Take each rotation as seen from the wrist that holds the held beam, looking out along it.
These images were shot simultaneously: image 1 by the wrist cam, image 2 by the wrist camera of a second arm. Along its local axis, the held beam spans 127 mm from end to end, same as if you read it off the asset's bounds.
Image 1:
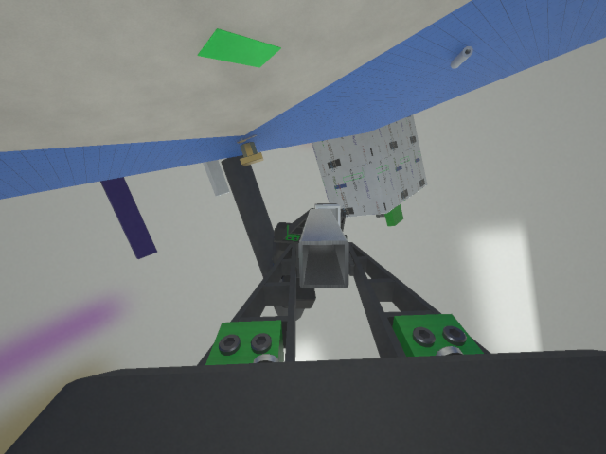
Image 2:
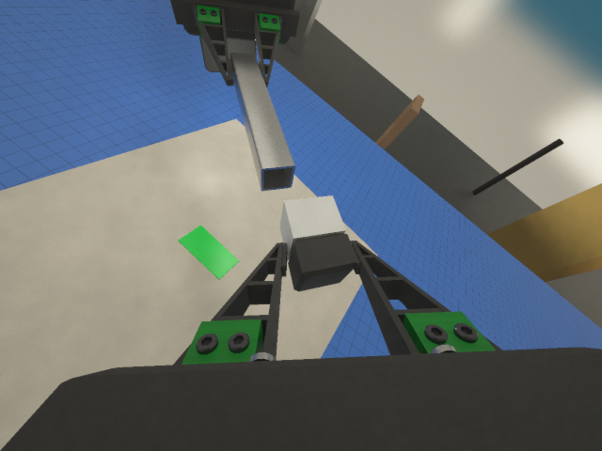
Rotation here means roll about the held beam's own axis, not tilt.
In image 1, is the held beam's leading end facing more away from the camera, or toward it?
away
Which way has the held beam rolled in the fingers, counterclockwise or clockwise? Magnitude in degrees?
0.0 deg
